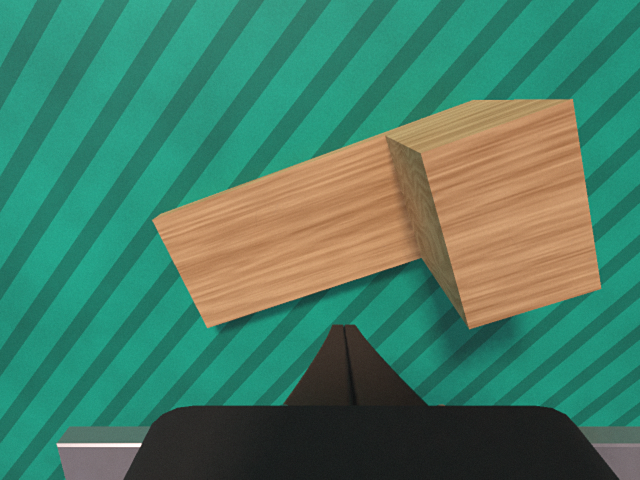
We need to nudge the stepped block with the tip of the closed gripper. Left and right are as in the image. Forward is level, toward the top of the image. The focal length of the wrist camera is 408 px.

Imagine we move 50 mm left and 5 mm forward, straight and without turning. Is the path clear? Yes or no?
Yes

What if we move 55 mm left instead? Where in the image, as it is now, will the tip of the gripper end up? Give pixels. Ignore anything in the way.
(195, 334)

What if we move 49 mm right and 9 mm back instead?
(472, 354)

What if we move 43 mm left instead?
(227, 334)
